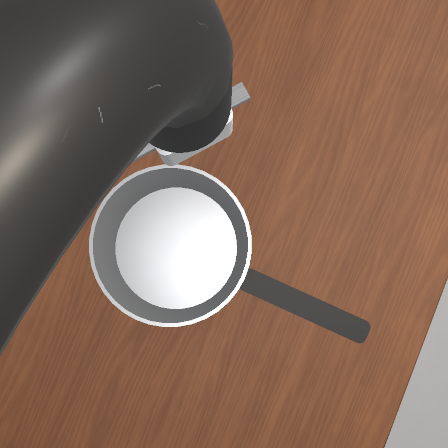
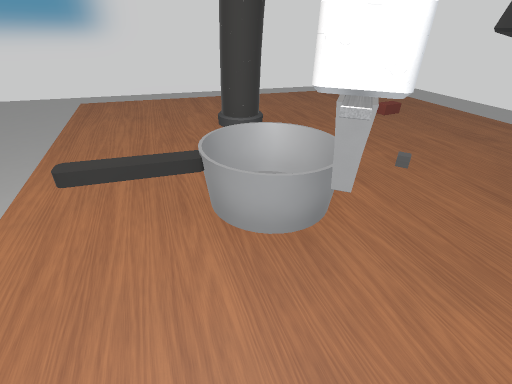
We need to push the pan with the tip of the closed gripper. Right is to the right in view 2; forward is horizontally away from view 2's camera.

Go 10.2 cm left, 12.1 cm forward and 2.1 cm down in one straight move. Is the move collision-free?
No
